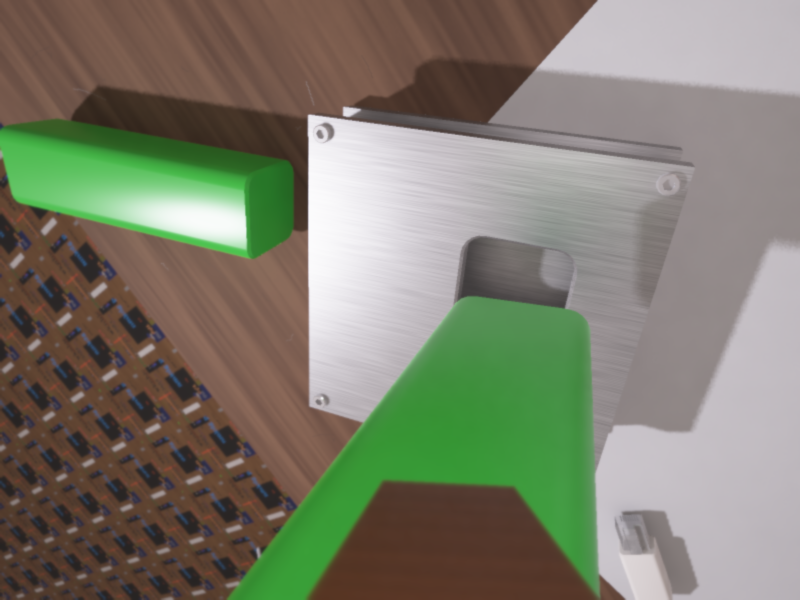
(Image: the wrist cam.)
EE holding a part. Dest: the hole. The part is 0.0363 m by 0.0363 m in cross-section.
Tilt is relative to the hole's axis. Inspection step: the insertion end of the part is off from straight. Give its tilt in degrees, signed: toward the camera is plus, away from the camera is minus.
-8°

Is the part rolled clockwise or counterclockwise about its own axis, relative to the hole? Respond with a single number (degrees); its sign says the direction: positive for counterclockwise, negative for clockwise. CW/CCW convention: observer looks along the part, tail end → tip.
4

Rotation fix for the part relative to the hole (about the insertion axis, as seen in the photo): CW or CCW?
CW

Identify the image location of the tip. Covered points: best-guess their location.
x=513, y=364

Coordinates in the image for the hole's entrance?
x=510, y=295

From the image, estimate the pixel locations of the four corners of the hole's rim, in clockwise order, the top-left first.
x=465, y=235, x=578, y=256, x=554, y=353, x=452, y=329

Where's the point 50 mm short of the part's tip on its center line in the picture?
x=481, y=468

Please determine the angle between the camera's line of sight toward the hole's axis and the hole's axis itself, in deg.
25°

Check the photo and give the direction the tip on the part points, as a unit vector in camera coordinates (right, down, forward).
[0.31, -0.28, 0.91]

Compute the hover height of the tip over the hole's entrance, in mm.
43.9 mm

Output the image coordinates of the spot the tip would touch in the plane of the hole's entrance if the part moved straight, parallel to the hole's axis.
x=532, y=299

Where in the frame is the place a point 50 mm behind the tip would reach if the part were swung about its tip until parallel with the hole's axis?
x=473, y=497
